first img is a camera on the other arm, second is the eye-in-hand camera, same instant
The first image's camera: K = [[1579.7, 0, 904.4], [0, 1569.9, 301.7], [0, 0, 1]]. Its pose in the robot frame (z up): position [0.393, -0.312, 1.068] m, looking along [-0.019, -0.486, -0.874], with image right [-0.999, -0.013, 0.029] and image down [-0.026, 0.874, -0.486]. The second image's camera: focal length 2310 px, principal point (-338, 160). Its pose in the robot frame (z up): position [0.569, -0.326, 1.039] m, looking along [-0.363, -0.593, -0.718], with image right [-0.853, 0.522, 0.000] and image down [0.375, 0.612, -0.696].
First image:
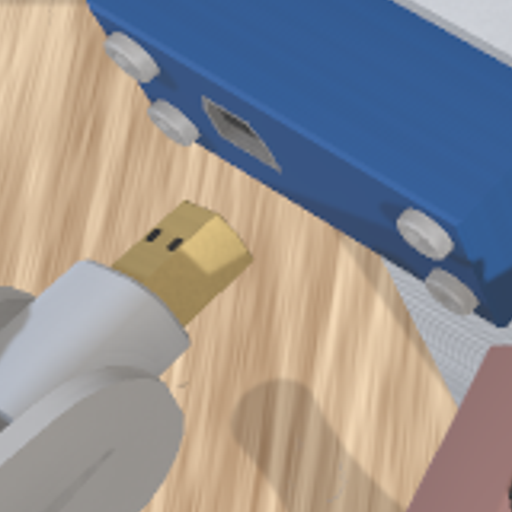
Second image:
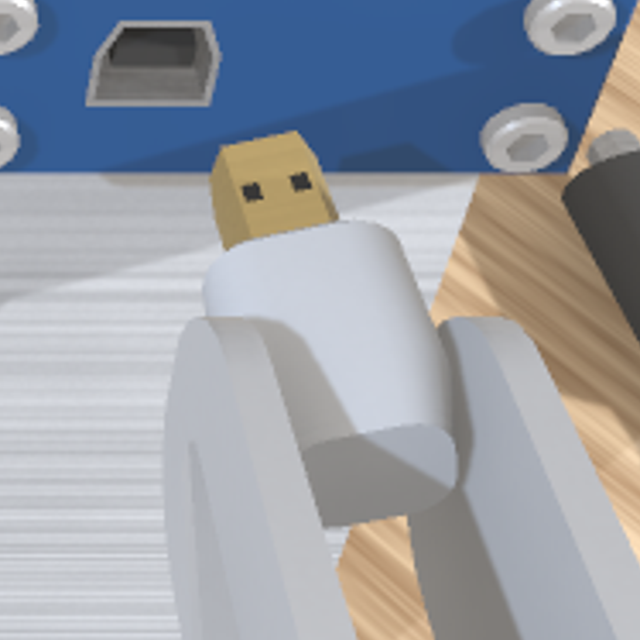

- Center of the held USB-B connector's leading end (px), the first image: (217, 227)
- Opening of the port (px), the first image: (238, 132)
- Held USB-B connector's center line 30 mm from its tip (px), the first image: (8, 421)
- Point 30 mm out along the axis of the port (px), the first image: (41, 319)
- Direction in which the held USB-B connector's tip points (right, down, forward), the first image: [0.50, -0.70, 0.51]
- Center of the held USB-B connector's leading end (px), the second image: (262, 172)
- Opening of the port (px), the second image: (155, 63)
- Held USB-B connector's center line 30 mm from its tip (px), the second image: (368, 472)
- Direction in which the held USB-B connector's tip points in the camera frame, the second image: [-0.04, -0.65, 0.76]
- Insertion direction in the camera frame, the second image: [0.00, -0.72, 0.70]
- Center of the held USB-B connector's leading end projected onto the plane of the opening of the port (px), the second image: (237, 73)
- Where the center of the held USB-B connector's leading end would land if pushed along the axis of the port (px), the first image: (283, 162)
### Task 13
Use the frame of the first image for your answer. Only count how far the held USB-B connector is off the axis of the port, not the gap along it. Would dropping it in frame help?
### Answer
No
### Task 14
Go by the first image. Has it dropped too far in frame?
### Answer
Yes
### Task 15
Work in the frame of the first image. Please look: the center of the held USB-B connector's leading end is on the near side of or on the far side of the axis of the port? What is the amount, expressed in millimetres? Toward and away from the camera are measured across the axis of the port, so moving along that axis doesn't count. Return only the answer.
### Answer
Near side, 3.1 mm
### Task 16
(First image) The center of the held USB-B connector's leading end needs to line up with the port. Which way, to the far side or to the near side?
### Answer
Far side
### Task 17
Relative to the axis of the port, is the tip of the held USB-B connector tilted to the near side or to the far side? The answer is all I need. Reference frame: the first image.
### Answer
Far side
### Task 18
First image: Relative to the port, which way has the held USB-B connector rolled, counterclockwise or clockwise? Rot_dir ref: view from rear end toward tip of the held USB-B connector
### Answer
Counterclockwise
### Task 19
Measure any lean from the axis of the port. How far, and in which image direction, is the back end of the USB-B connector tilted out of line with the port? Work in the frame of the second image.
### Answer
4° to the right
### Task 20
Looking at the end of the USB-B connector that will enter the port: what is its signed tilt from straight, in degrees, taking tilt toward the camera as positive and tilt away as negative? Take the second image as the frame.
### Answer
-5°
